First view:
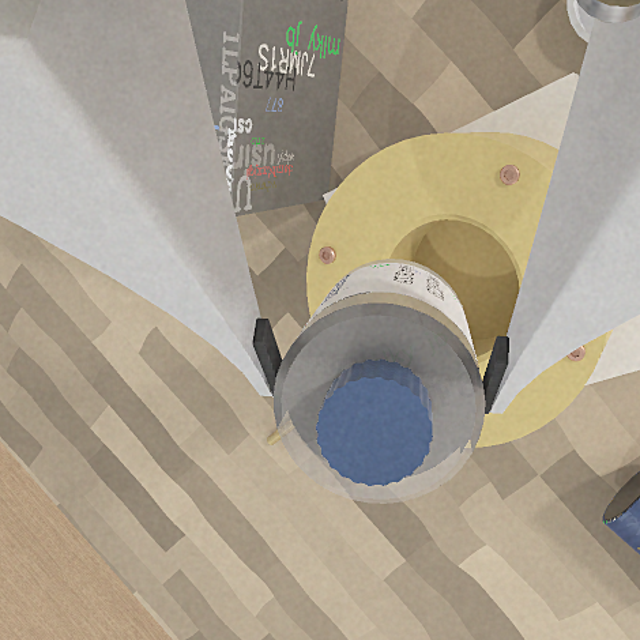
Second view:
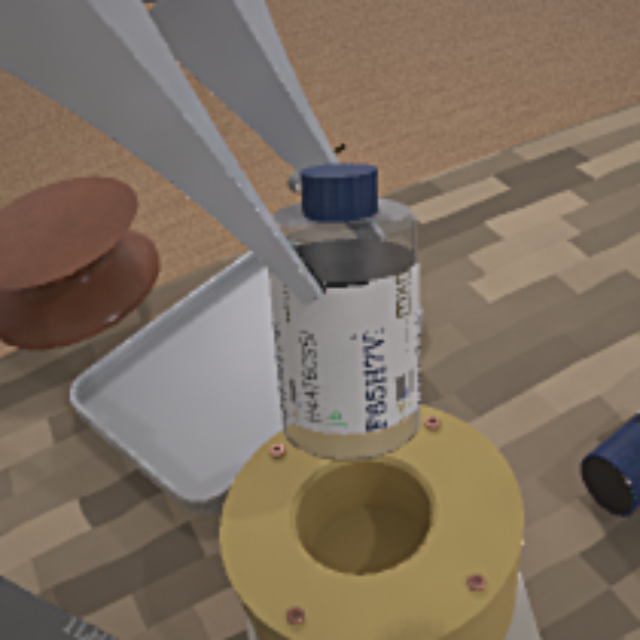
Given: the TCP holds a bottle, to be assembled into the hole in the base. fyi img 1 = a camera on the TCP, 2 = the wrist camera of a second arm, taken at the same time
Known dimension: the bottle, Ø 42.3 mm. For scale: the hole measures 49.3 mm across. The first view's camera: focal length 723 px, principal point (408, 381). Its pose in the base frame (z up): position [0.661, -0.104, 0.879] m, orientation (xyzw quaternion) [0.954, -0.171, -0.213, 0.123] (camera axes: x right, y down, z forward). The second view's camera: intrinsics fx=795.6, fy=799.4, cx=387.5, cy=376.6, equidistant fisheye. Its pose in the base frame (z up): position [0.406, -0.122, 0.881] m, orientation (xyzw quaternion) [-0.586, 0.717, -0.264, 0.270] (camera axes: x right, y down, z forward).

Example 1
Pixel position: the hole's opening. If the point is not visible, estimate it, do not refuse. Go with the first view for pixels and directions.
(447, 293)
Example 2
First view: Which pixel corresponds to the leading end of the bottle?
(392, 332)
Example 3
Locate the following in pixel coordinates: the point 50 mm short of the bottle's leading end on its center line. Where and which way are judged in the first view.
(383, 383)
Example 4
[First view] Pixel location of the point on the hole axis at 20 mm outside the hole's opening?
(427, 306)
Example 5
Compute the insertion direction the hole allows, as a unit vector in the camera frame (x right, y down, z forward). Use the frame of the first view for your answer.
[0.36, -0.31, 0.88]
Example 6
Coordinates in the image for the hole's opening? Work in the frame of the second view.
(362, 512)
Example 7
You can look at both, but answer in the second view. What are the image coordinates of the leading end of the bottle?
(351, 428)
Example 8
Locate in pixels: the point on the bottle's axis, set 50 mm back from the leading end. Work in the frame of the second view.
(343, 273)
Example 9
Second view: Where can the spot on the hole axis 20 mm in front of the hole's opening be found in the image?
(356, 478)
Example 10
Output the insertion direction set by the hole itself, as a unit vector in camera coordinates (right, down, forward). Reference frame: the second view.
[0.08, 0.70, 0.71]
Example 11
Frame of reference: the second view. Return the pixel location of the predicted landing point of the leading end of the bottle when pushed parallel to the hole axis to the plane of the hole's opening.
(366, 514)
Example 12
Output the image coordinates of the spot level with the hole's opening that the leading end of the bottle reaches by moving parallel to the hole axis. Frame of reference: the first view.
(445, 297)
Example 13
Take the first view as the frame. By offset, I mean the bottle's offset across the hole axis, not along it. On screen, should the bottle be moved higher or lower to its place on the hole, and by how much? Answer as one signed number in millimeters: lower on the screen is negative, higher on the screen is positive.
+2 mm
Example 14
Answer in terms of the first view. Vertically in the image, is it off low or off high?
Low
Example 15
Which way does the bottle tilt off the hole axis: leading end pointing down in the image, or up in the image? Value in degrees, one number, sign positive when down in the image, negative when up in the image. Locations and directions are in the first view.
2
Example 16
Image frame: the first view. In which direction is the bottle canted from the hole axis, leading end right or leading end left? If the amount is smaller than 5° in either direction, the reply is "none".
left
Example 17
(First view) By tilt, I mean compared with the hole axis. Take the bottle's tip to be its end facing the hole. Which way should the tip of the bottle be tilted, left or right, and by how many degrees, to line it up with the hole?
Right, 20 degrees
